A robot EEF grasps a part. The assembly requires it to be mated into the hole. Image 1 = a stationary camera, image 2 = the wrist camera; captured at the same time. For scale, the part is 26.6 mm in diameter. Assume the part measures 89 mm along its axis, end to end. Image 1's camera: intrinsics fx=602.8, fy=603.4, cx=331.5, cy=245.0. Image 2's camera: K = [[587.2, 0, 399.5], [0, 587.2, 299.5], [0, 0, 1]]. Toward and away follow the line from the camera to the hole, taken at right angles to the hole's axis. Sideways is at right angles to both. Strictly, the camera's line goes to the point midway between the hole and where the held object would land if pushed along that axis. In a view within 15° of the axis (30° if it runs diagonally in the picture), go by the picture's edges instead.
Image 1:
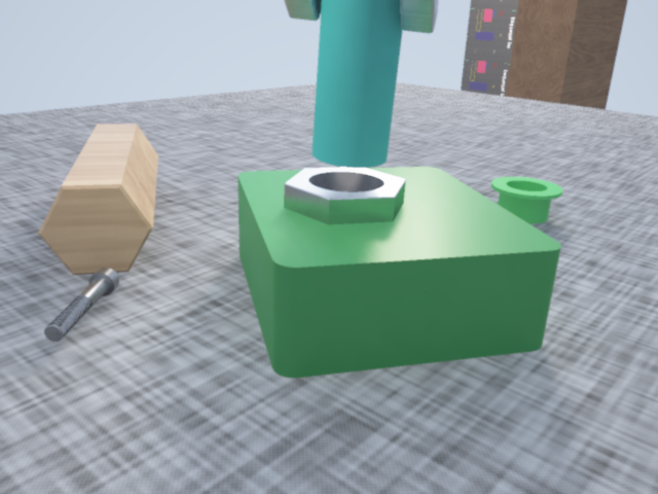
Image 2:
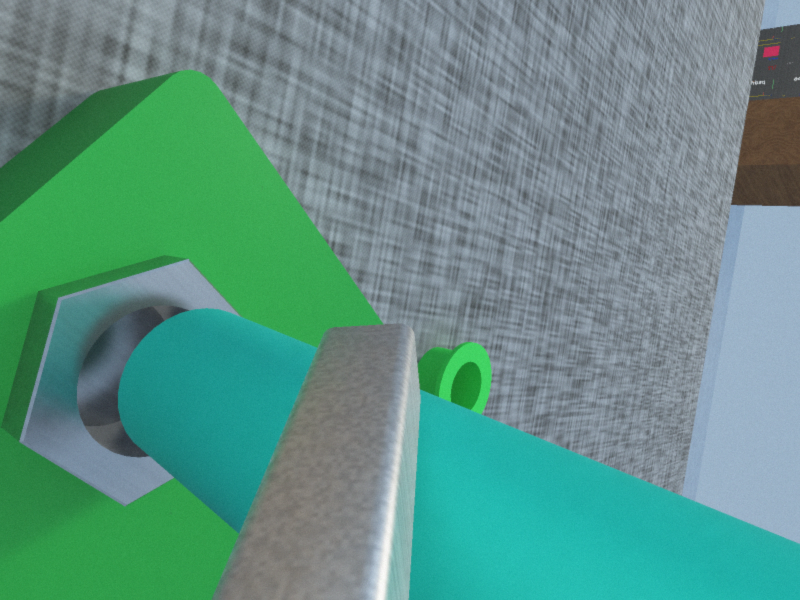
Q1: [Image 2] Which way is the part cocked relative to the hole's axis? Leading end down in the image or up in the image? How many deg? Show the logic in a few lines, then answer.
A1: Leading end at x=198, y=384
50 mm back along its center line: x=413, y=514
If it were straight, that would be at x=429, y=478
The difference has a component of 38.8 px down in the image
At about 9.1 px/mm, that's 38.8 / 9.1 = 4.3 mm
Its rear end leans asin(4.3 / 50) = 5° that way, so its leading end points up in the image
Final answer: Up, 5°
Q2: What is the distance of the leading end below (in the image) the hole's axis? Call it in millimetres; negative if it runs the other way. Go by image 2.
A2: -2.1
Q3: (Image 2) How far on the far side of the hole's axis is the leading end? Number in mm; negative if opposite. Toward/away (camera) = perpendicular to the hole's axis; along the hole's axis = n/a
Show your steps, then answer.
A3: Image 2: leading end at x=198, y=384, hole at x=158, y=381
Image 1: leading end at x=349, y=155, hole at x=346, y=181
Let g be the gap along the axis, d the offset away from image 2's camera, and s the offset downward in image 2
s ≈ -2.1 mm
In image 2 it looks 5.9 mm out along the axis: 0.51 g + 0.86 d + 0.02 s = 5.9
In image 1 it looks 9.0 mm out along the axis: 0.96 g + 0.14 d - 0.23 s = 9.0
Solving: g = 8.6 mm, d = 1.8 mm
Final answer: +1.8
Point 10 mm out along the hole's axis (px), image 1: x=348, y=153
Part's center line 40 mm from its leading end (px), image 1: x=360, y=36
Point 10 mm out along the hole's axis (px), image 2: x=188, y=394
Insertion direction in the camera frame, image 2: [-0.76, -0.13, 0.64]
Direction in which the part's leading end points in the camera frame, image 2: [-0.72, -0.20, 0.67]
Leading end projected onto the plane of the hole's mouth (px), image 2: x=173, y=374
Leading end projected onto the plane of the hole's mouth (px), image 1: x=348, y=179
